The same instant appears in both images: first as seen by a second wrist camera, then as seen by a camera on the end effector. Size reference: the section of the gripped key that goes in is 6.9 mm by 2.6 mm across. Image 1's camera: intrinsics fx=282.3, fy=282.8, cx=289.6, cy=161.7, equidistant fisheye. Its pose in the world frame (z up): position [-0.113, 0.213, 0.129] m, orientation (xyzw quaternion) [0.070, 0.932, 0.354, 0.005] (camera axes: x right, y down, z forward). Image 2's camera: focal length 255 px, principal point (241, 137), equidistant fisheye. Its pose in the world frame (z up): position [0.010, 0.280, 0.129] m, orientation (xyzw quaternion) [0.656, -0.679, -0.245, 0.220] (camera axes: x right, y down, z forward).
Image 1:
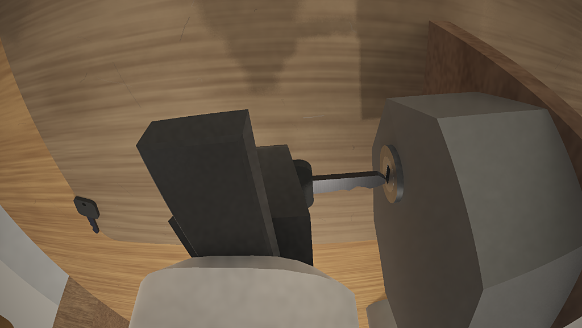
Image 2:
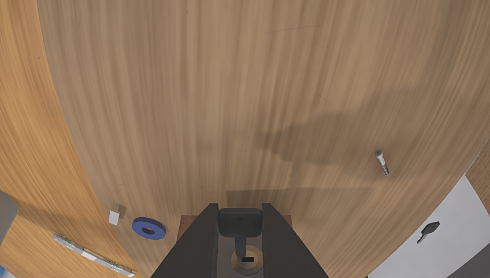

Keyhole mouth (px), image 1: (387, 174)
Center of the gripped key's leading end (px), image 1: (384, 179)
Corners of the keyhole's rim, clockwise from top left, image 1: (387, 163), (390, 169), (388, 185), (385, 178)
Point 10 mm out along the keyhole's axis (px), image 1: (360, 178)
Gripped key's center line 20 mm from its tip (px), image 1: (331, 183)
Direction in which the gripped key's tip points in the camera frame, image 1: [1.00, -0.08, -0.06]
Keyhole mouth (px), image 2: (247, 259)
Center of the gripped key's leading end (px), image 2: (240, 256)
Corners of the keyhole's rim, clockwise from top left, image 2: (241, 257), (253, 257), (253, 261), (241, 261)
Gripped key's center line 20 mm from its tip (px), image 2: (240, 240)
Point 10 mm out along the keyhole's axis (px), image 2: (247, 252)
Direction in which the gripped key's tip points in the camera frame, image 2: [0.00, 0.80, 0.60]
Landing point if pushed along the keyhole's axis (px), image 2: (240, 256)
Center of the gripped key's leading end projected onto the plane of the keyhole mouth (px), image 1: (384, 179)

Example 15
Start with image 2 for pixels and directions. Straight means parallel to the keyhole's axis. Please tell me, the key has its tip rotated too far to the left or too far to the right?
Too far to the left.

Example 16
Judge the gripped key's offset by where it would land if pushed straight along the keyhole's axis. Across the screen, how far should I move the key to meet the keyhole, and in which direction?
4.4 mm to the right

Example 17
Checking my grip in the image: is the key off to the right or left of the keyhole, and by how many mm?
Left, 4.4 mm

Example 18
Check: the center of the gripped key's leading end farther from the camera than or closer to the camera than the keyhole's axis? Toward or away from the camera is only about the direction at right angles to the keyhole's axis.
Farther

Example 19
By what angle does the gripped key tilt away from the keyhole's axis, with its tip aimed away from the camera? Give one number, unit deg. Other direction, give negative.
-2

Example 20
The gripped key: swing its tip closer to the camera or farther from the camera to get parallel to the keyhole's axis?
Farther
